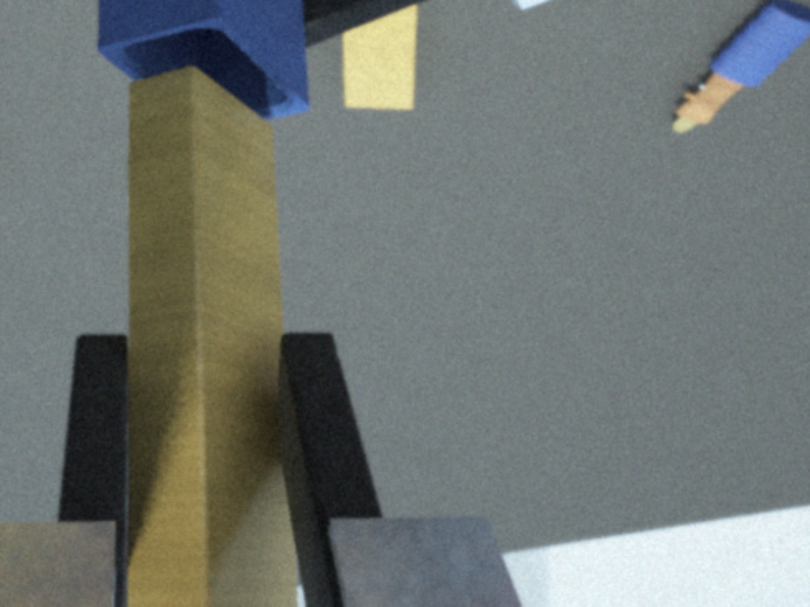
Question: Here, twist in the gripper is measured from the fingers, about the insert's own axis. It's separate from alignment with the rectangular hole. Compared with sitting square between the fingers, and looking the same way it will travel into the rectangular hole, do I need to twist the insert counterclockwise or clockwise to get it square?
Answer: clockwise

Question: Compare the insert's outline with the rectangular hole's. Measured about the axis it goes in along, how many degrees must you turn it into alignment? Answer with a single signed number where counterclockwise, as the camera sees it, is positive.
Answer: -4 degrees

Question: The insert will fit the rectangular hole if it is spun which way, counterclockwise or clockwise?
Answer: clockwise

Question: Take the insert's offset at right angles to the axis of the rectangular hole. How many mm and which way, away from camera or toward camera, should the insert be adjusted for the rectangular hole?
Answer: 5.1 mm toward the camera.

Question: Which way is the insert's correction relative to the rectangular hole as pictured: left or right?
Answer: Right

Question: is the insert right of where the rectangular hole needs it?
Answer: no

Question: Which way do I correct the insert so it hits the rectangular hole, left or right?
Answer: right
